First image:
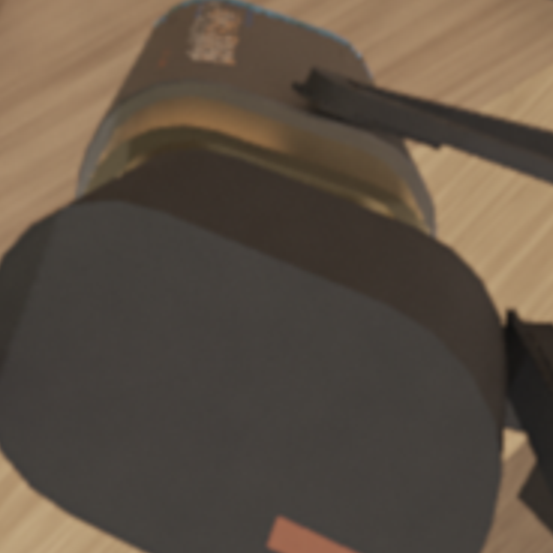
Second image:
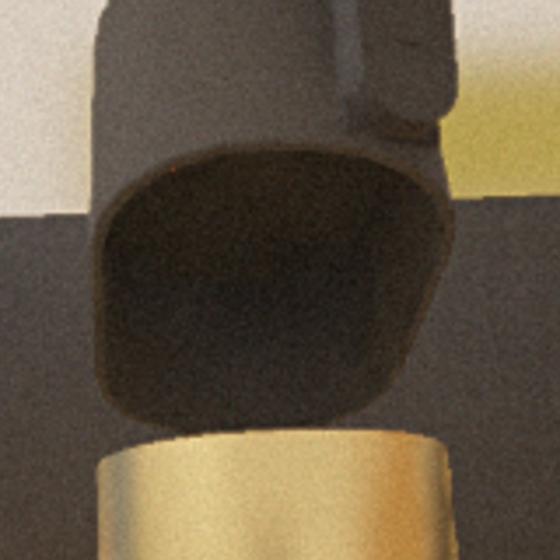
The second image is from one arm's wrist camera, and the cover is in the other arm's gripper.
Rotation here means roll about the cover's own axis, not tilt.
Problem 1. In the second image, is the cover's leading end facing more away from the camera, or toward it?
Toward
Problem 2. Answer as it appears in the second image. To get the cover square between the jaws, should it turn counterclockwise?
No
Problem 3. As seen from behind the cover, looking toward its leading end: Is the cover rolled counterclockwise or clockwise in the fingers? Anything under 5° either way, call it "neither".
Clockwise
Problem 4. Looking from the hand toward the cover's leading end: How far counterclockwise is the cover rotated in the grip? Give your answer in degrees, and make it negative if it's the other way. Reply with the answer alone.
-17
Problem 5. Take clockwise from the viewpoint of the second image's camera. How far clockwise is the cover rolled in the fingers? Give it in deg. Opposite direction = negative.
-17
